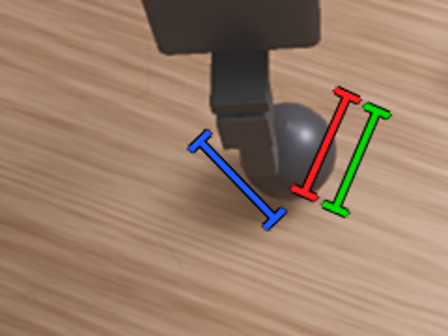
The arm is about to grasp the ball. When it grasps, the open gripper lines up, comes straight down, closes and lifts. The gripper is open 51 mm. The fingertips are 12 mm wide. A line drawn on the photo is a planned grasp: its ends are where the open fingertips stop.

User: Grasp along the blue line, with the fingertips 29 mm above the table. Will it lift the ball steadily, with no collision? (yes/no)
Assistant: no
